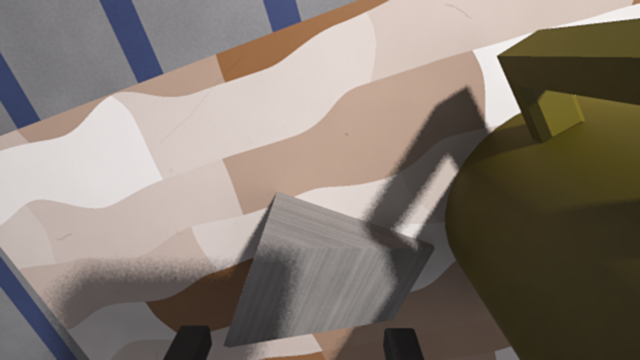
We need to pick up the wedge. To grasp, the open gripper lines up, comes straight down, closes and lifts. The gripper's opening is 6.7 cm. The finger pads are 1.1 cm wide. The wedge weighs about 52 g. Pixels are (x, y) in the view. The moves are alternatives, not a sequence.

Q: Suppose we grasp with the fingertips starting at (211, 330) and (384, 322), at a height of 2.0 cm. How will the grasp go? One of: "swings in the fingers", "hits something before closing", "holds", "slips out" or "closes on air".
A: slips out

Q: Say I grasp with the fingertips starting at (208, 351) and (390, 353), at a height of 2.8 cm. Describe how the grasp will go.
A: The fingers miss it, and close on air.

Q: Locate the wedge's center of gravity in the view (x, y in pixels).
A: (316, 270)
